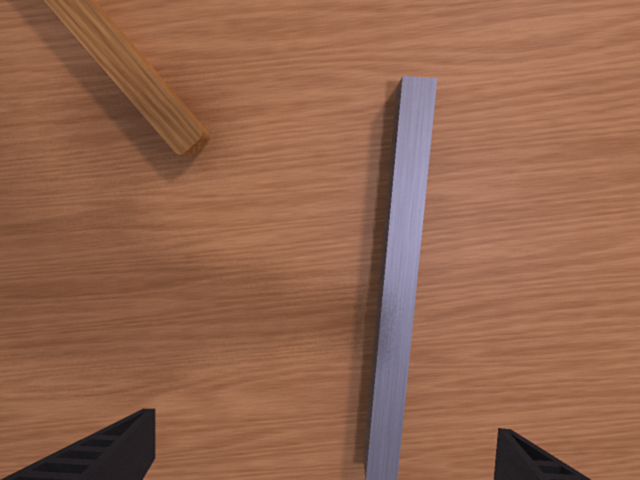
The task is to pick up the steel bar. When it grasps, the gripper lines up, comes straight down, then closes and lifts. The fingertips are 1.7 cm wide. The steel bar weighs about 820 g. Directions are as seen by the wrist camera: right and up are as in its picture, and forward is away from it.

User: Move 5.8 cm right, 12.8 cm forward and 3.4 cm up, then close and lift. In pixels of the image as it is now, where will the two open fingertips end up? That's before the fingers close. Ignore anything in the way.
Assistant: (330, 285) and (510, 294)

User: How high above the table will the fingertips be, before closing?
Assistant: 1.3 cm

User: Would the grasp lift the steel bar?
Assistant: Yes.

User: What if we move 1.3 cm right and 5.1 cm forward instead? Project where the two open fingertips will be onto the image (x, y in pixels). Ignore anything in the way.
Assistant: (229, 382) and (480, 396)
